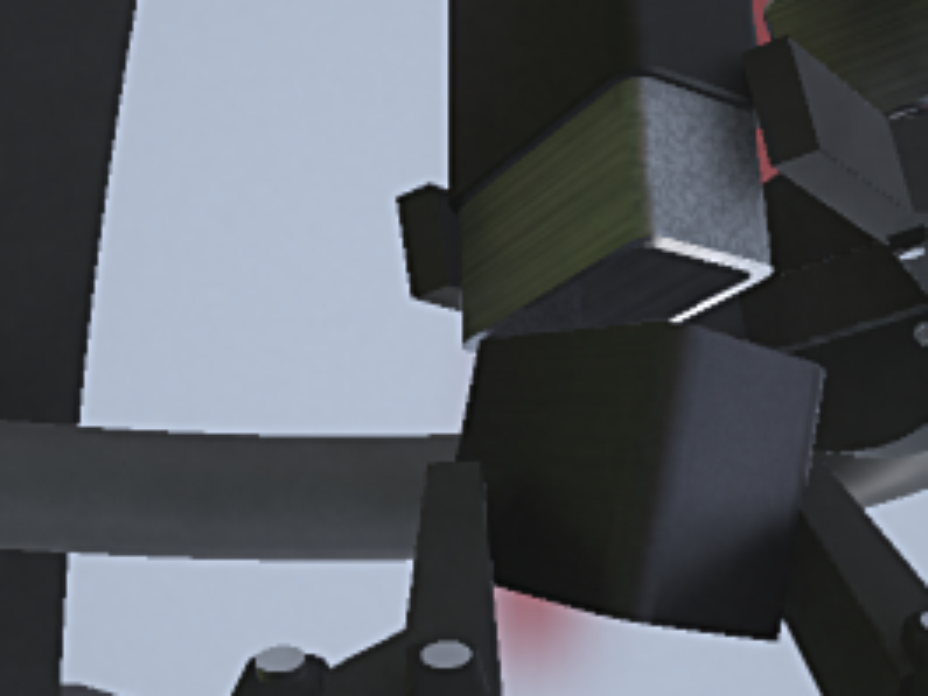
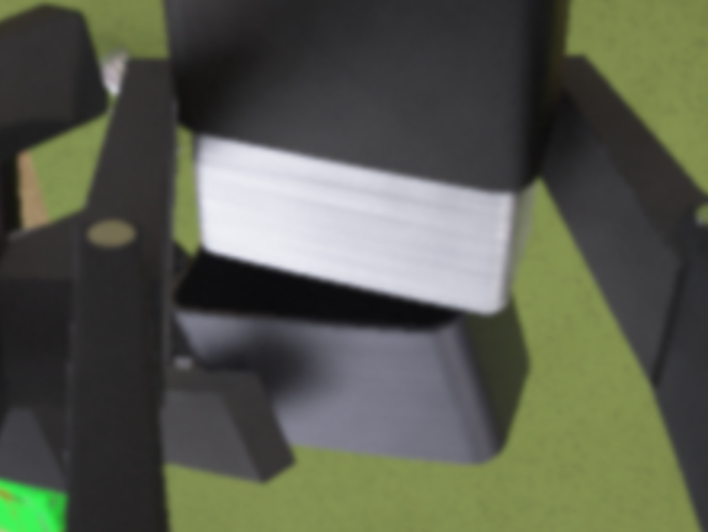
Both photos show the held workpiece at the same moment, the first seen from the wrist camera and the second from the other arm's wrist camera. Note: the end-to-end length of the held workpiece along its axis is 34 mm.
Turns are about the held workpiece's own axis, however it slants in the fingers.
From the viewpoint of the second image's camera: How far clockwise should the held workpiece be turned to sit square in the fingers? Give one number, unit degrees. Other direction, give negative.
+26

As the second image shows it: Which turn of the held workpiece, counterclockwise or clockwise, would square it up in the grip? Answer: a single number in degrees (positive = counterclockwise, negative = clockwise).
-26
